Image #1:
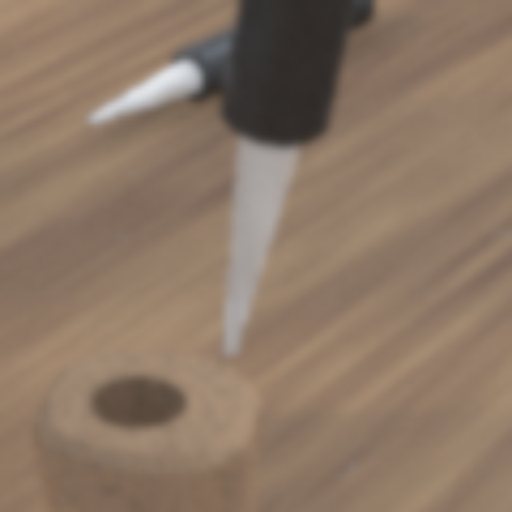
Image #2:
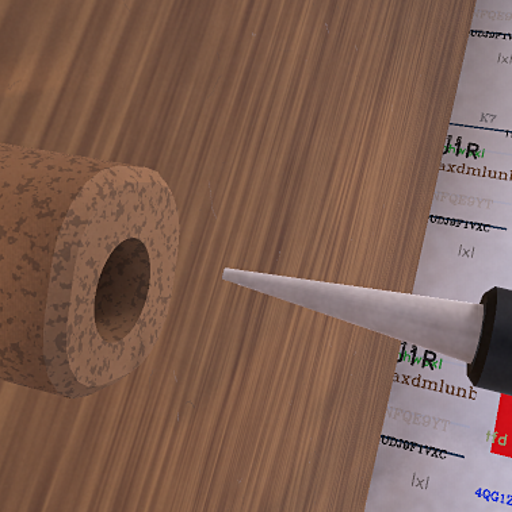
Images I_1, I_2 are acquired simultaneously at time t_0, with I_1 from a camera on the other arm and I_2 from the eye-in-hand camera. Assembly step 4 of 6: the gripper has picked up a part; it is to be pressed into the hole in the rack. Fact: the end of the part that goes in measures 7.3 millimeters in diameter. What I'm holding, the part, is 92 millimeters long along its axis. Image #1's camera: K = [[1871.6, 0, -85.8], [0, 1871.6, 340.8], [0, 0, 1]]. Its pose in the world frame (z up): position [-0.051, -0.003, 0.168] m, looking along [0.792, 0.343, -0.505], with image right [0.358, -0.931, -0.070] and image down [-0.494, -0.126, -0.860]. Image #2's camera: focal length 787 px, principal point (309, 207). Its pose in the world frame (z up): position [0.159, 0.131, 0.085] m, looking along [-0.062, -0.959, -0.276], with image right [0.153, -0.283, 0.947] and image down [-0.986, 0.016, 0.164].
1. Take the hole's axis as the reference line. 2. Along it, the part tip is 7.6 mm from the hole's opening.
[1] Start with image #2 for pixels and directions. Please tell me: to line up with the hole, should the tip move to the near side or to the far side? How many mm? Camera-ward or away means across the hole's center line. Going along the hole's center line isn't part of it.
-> Near side, 10 mm
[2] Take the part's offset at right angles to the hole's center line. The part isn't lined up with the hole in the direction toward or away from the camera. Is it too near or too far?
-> Too far
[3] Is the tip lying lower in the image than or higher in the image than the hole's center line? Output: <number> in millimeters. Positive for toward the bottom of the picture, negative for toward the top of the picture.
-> -4
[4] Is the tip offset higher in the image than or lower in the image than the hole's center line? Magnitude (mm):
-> Higher, 4 mm
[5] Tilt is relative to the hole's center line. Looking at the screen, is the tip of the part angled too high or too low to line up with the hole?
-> Too high
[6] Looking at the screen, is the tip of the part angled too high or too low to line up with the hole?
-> Too high
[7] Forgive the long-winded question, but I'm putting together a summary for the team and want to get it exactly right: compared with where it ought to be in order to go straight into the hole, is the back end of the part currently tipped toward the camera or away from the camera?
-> Away
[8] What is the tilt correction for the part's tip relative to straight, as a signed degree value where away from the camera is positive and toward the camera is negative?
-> +9°
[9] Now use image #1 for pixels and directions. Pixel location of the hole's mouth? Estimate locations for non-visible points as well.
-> (137, 401)
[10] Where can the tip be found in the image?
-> (229, 351)
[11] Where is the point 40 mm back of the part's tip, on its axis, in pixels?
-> (285, 60)
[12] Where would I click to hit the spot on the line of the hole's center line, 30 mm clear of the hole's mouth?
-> (135, 185)
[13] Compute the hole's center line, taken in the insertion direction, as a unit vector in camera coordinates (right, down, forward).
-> [0.07, 0.86, 0.51]
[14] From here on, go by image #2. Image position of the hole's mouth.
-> (123, 290)
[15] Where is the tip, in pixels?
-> (224, 273)
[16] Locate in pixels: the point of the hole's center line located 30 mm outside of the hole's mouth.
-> (376, 345)
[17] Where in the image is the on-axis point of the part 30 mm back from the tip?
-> (460, 330)
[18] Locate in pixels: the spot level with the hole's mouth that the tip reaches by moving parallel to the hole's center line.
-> (169, 262)
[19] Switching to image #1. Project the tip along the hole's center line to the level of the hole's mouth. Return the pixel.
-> (228, 404)
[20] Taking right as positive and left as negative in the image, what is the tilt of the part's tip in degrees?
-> -8°
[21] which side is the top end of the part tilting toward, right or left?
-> right
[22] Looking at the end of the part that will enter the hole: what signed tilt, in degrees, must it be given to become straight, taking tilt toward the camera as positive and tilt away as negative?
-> 6°
